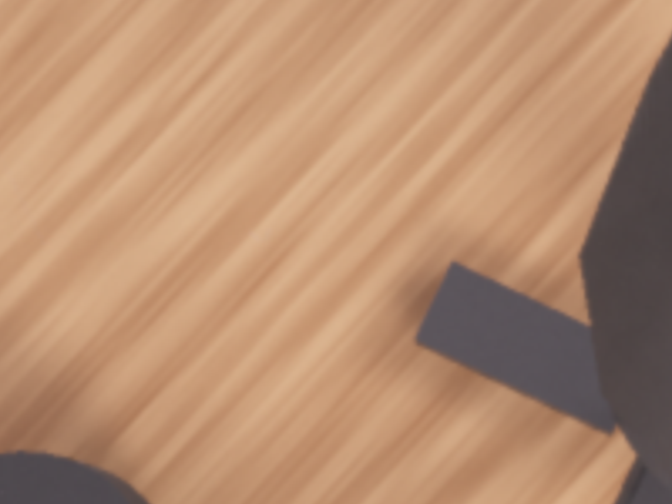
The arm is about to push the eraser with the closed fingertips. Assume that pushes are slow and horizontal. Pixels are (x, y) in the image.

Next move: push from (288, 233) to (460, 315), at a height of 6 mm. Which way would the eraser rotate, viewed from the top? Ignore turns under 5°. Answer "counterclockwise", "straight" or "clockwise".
straight
